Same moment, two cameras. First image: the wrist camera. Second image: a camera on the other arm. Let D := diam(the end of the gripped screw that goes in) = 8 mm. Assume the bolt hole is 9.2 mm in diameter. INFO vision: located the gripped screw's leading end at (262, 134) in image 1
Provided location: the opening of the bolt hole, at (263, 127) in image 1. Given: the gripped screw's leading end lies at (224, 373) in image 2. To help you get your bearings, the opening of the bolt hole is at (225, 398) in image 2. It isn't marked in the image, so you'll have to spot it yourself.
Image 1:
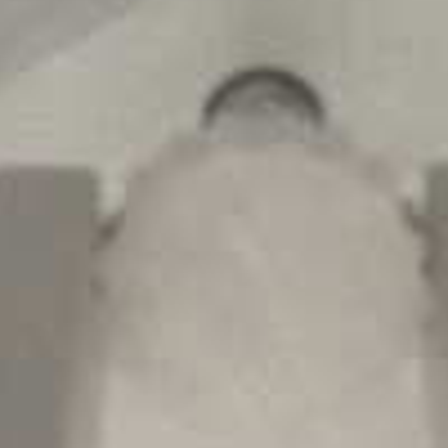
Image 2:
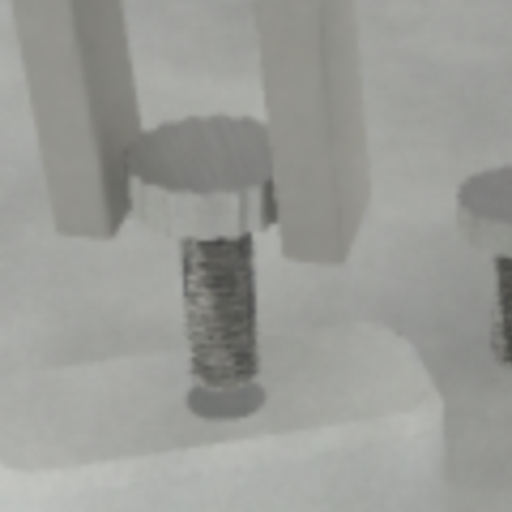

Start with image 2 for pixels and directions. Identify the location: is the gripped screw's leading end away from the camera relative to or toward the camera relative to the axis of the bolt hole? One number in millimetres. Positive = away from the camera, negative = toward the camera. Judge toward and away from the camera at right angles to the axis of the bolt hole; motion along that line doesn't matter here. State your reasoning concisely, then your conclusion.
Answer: Image 2: tip at (224, 373), bolt hole at (225, 398)
Image 1: tip at (262, 134), bolt hole at (263, 127)
Let g be the gap along the axis, d the offset away from image 2's camera, and s the offset to the right in image 2
s ≈ 0.1 mm
In image 2 it looks 2.8 mm out along the axis: 0.85 g + 0.53 d = 2.8
In image 1 it looks 0.5 mm out along the axis: 0.34 g - 0.89 d - 0.31 s = 0.5
Solving: g = 3.0 mm, d = 0.5 mm
=> 0.5
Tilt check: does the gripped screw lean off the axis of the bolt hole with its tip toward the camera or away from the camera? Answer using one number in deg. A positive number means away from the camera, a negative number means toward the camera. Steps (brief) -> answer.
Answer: Tip at (224, 373)
20 mm back along its center line: (215, 215)
If it were straight, that would be at (215, 215)
The difference has a component of 0.0 px away from the camera
At about 4.29 px/mm, that's 0.0 / 4.29 = 0.0 mm
Its rear end leans asin(0.0 / 20) = 0° that way
=> 0
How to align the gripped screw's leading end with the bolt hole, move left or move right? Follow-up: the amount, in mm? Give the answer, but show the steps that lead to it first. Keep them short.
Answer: Tip at (224, 373), bolt hole at (225, 398)
Gap along the axis ≈ 3.0 mm
Pushed straight in, it lands at (226, 396)
Its miss has a component of 0.5 px right
Scale that way ≈ 8.85 px/mm
Offset = 0.5 / 8.85 = 0.1 mm
=> left, 0.1 mm
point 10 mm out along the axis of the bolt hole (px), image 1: (264, 178)
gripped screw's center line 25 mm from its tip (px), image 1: (263, 285)
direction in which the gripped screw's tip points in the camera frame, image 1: [-0.01, -0.46, 0.89]
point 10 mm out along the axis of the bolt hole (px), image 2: (221, 321)
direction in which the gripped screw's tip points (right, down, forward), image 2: [0.00, 0.87, 0.50]
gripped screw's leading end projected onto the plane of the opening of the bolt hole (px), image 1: (262, 120)
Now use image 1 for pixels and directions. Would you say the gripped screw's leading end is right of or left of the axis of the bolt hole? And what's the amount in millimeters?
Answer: left, 0.1 mm
